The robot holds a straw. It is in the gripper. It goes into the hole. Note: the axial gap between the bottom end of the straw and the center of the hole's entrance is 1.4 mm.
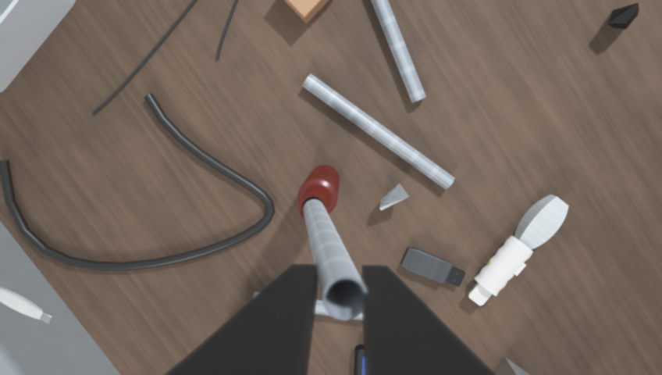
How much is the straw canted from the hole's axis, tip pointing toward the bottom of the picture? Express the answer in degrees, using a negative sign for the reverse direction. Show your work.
Tip at x=313, y=209
50 mm back along its center line: x=321, y=229
If it were straight, that would be at x=305, y=232
The difference has a component of 3.0 px toward the top of the picture
At about 2.47 px/mm, that's 3.0 / 2.47 = 1.2 mm
Its back end leans asin(1.2 / 50) = 1° that way, so its tip points toward the bottom of the picture
Answer: 1

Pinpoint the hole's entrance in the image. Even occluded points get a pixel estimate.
x=313, y=208

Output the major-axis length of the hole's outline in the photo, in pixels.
23

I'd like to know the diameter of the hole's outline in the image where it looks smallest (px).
23

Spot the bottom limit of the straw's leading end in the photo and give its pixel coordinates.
x=313, y=220

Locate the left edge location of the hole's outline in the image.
x=301, y=208

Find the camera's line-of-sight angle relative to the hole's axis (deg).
11

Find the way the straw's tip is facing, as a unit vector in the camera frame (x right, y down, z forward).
[-0.09, -0.11, 0.99]

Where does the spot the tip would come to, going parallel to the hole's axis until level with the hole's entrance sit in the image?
x=314, y=209

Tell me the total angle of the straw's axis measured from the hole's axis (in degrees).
7
